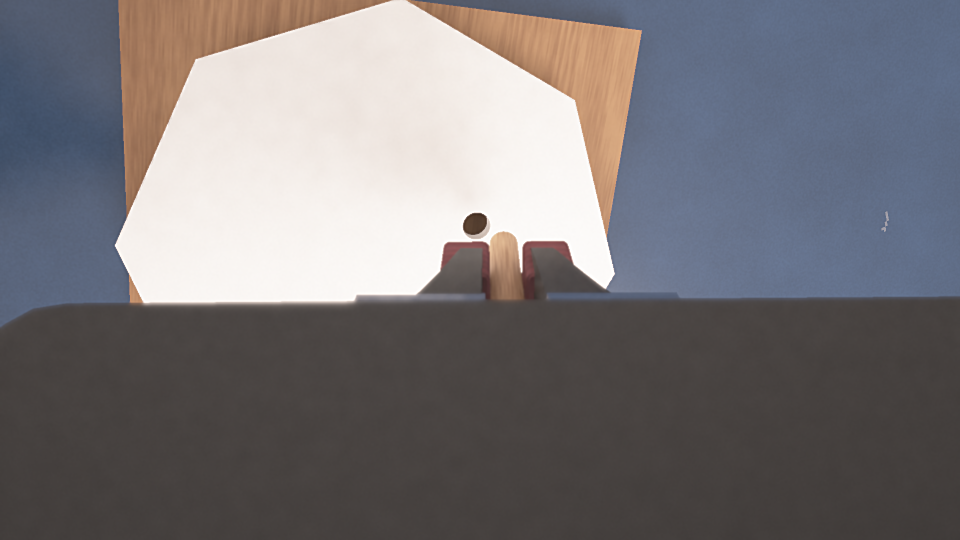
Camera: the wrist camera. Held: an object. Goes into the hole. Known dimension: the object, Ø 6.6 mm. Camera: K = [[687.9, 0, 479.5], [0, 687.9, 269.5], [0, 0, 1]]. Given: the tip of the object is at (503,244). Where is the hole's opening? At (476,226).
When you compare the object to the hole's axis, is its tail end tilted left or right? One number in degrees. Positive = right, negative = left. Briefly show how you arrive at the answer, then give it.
Tip at (503,244)
20 mm back along its center line: (506,281)
If it were straight, that would be at (523,271)
The difference has a component of 17.1 px left
At about 4.85 px/mm, that's 17.1 / 4.85 = 3.5 mm
Its tail end leans asin(3.5 / 20) = 10° that way, so its tip points right
So: -10
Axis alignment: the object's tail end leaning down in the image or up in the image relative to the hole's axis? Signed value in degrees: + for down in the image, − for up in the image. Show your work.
Tip at (503,244)
20 mm back along its center line: (506,281)
If it were straight, that would be at (523,271)
The difference has a component of 9.7 px down in the image
At about 4.7 px/mm, that's 9.7 / 4.7 = 2.1 mm
Its tail end leans asin(2.1 / 20) = 6° that way, so its tip points up in the image
So: 6
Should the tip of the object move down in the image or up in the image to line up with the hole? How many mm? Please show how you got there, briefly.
Tip at (503,244), hole at (476,226)
Gap along the axis ≈ 14.5 mm
Pushed straight in, it lands at (491,228)
Its miss has a component of 3.5 px down in the image
Scale that way ≈ 3.91 px/mm
Offset = 3.5 / 3.91 = 0.9 mm
So: 0.9 mm up
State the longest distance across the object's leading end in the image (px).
29
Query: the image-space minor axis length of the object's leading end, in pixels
26
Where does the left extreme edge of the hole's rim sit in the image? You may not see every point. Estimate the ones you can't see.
(462,226)
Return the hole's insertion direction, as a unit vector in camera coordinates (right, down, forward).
[-0.17, -0.31, 0.94]
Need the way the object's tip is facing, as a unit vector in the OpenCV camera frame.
[0.01, -0.41, 0.91]
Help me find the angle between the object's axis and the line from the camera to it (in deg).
22
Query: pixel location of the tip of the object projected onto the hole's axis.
(487,241)
